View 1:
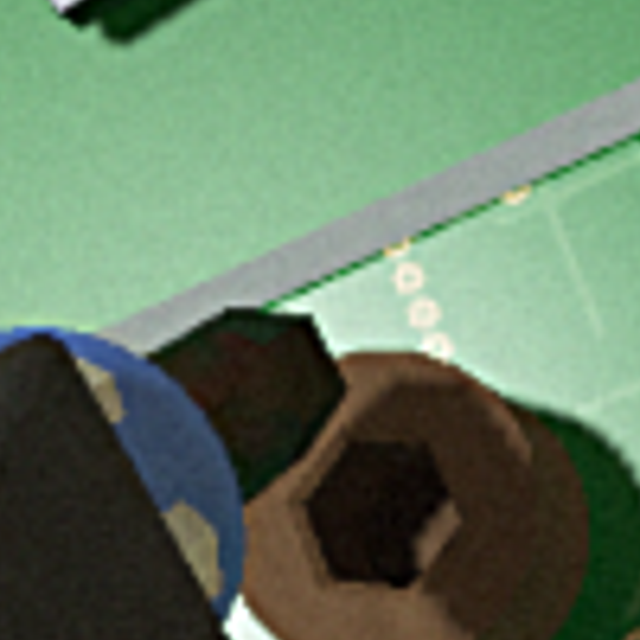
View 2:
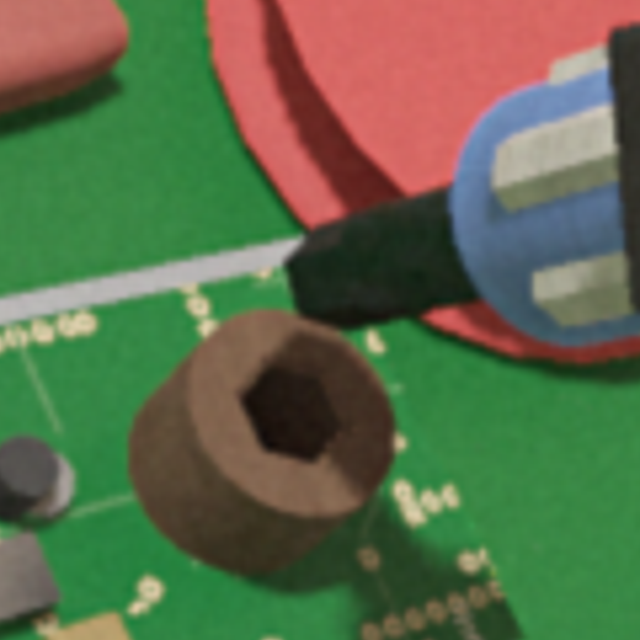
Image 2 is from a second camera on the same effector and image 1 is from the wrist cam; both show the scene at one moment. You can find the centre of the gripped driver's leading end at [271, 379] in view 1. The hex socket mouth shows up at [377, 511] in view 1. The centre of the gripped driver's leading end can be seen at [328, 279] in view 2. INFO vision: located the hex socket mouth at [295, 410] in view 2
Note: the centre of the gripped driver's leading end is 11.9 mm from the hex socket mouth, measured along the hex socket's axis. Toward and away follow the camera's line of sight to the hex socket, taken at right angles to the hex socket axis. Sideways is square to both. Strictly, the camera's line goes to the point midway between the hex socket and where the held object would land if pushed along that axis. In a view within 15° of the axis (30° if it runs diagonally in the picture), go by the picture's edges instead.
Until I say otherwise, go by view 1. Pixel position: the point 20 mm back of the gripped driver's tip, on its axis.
[154, 457]

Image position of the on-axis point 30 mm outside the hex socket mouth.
[200, 431]

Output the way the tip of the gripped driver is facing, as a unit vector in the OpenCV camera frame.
[0.21, -0.23, 0.95]

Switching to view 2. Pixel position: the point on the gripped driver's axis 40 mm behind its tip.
[606, 203]

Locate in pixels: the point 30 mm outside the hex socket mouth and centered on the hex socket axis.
[474, 238]

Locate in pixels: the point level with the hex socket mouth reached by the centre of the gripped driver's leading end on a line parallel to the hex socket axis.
[263, 346]

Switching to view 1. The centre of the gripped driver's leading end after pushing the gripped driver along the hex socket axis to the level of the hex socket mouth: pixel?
[337, 414]

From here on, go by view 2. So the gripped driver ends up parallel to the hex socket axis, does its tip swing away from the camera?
no

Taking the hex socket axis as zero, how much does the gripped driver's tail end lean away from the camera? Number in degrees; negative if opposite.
-15

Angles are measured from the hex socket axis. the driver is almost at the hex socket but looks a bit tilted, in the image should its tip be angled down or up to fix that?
its tip should be angled down.

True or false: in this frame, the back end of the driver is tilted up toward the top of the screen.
False
